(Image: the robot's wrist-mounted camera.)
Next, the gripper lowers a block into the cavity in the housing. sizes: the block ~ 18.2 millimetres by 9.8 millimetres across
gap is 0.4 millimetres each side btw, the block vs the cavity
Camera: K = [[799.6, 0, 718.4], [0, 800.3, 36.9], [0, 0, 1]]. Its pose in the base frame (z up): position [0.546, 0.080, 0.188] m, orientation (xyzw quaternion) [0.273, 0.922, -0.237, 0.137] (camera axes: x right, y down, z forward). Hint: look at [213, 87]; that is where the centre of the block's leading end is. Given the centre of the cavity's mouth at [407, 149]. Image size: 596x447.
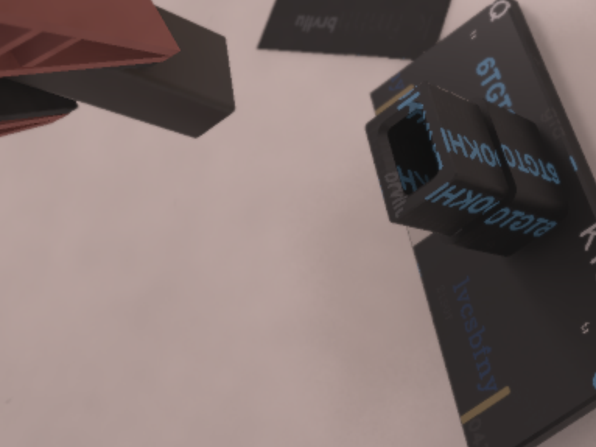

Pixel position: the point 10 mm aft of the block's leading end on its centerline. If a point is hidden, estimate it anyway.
[159, 66]
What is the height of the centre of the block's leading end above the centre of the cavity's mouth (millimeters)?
47.7
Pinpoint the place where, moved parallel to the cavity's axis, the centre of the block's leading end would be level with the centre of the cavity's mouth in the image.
[405, 151]
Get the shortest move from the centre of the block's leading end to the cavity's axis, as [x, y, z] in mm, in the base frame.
[-0.8, -0.1, 0.0]
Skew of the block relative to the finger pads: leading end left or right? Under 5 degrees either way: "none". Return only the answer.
Right
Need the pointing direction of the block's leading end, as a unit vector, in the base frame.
[0.03, 0.02, -1.00]
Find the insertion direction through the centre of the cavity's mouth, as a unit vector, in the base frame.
[0.00, 0.00, -1.00]
